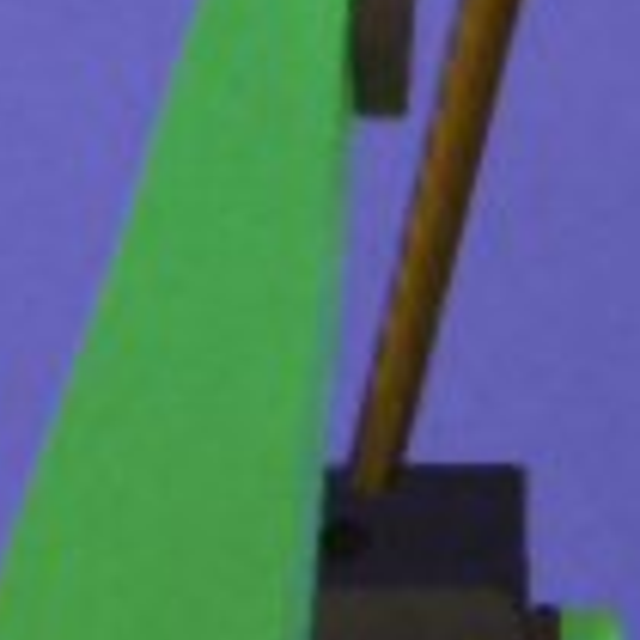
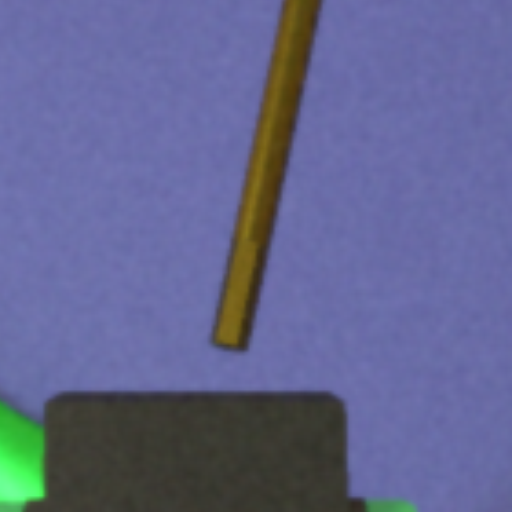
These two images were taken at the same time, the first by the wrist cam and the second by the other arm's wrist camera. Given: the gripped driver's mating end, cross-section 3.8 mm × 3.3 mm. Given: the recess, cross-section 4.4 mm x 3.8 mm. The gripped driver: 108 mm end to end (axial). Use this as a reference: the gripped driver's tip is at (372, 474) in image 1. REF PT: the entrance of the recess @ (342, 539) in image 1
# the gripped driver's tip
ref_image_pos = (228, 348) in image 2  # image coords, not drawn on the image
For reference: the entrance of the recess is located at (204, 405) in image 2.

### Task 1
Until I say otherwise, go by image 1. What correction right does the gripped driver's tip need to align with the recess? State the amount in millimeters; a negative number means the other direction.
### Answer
-2.2
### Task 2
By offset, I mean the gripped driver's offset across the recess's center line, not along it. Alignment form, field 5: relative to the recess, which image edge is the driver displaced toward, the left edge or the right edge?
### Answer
Right edge
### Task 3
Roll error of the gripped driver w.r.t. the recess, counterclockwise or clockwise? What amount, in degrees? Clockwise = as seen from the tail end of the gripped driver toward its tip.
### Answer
Can't tell exactly from this view: somewhere between 13.0° counterclockwise and 48.0° counterclockwise. I'd look again from closer, or from another side.
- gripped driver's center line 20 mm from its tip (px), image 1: (422, 269)
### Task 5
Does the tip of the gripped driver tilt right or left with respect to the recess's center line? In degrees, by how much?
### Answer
left, 10.7°
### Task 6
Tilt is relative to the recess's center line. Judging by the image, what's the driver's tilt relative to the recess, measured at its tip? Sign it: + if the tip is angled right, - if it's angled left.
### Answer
-10.7°
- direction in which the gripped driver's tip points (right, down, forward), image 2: [-0.21, 0.97, -0.10]
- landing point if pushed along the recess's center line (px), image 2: (228, 405)
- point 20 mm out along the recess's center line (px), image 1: (331, 292)
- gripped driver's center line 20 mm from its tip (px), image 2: (272, 143)
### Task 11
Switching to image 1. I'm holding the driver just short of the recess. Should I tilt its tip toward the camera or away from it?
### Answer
Toward the camera.
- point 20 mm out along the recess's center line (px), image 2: (204, 205)
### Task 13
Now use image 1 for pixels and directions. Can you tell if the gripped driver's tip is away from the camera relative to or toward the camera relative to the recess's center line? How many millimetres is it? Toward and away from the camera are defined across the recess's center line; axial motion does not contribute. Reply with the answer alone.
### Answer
toward, 0.3 mm
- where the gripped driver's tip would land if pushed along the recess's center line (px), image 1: (374, 540)
